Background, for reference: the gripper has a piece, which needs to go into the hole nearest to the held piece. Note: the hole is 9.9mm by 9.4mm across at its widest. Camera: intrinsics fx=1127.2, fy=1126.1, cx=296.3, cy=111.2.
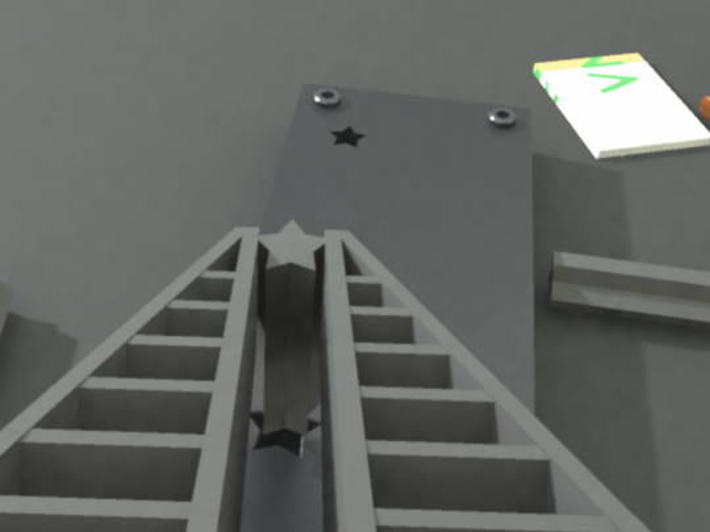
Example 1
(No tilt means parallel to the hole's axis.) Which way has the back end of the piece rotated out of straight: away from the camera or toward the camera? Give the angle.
Toward the camera, 2°

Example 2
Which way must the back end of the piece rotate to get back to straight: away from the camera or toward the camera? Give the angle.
Away from the camera, 2°

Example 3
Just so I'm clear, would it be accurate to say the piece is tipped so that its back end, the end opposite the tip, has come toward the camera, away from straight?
Yes

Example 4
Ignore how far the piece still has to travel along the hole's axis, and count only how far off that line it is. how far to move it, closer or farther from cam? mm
farther, 0.7 mm

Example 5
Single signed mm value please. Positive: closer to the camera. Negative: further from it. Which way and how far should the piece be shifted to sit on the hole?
-0.7

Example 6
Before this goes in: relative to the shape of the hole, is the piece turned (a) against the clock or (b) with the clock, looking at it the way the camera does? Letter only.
a

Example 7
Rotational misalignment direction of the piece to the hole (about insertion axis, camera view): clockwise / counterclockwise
counterclockwise

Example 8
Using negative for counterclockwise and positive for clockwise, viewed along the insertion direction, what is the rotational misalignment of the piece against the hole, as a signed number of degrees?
-8°
